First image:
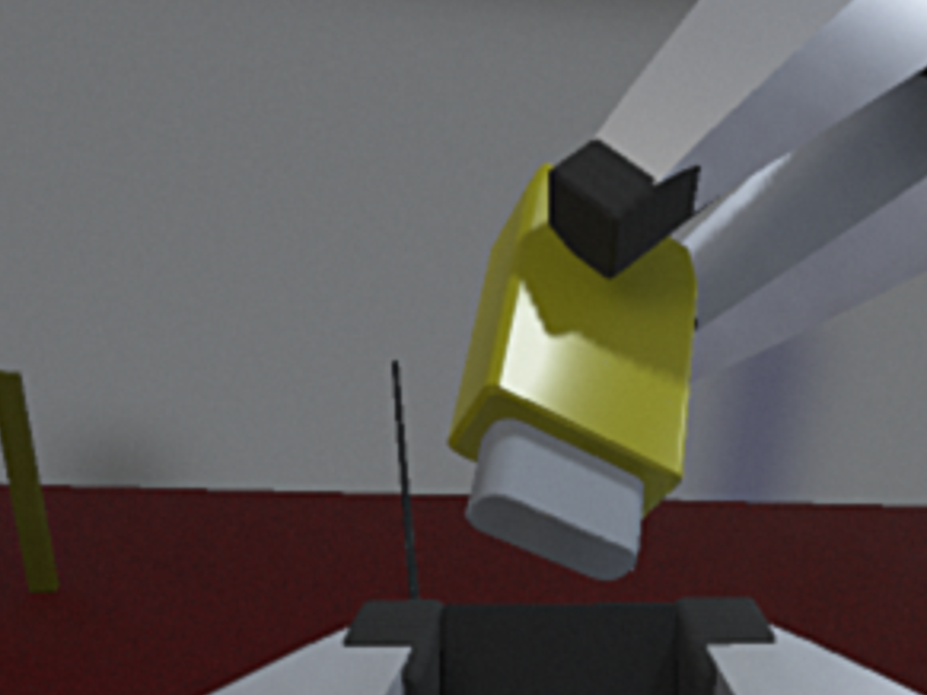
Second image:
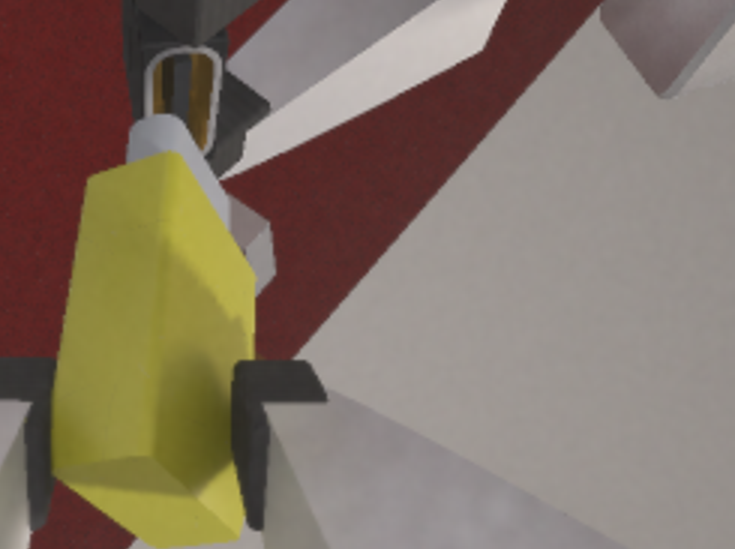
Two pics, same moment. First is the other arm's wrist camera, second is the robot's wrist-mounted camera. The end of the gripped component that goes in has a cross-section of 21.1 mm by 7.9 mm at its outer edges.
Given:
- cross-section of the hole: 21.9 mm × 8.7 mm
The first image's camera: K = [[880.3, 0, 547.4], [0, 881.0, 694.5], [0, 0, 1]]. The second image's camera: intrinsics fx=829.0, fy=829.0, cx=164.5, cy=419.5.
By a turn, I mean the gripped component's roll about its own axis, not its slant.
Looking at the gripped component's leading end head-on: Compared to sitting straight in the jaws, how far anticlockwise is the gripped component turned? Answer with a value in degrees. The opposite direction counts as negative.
-28

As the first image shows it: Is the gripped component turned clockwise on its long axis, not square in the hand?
Yes
